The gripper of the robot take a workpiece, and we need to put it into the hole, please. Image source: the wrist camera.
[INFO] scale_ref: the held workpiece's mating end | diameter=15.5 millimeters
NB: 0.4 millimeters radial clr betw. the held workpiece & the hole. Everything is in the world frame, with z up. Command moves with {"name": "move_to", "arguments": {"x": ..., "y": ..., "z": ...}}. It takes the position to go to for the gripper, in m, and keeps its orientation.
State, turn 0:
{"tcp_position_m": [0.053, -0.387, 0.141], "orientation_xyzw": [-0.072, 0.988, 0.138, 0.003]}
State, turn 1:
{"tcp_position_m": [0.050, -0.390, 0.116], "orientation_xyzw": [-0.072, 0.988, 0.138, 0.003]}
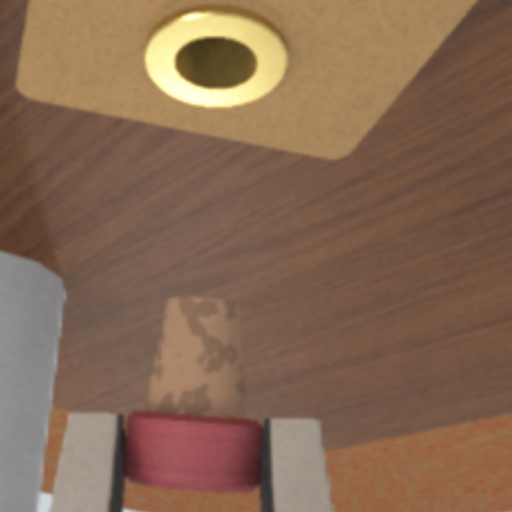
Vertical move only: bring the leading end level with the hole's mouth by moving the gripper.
{"name": "move_to", "arguments": {"x": 0.050, "y": -0.390, "z": 0.066}}
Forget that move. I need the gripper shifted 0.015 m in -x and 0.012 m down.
{"name": "move_to", "arguments": {"x": 0.035, "y": -0.390, "z": 0.104}}
